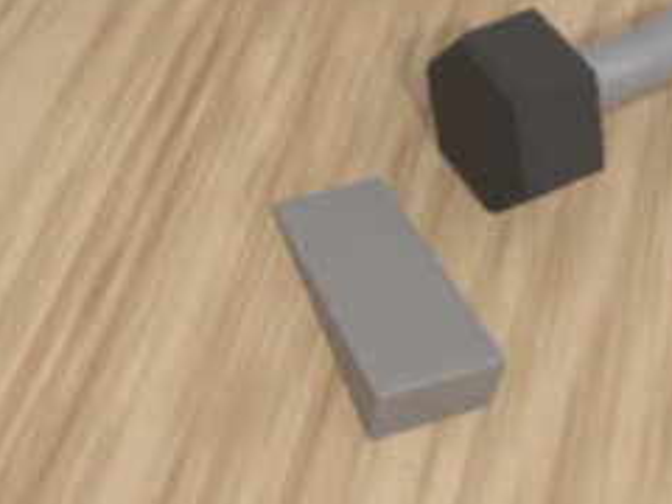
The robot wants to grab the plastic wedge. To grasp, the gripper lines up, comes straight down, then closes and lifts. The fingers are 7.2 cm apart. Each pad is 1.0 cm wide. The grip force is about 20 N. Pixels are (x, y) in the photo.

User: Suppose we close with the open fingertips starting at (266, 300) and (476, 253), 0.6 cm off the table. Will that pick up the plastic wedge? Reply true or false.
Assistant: true
